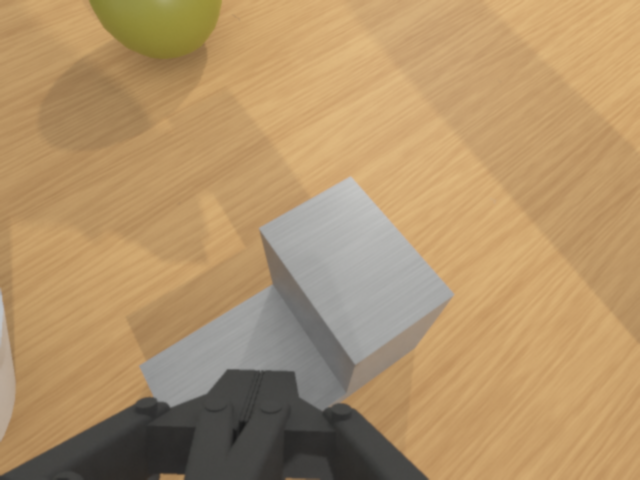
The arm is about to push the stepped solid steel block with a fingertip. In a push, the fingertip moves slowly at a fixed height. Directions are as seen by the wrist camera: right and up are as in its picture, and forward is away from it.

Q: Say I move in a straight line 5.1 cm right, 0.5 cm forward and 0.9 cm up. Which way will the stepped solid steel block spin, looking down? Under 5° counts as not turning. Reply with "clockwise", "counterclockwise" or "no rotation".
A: counterclockwise
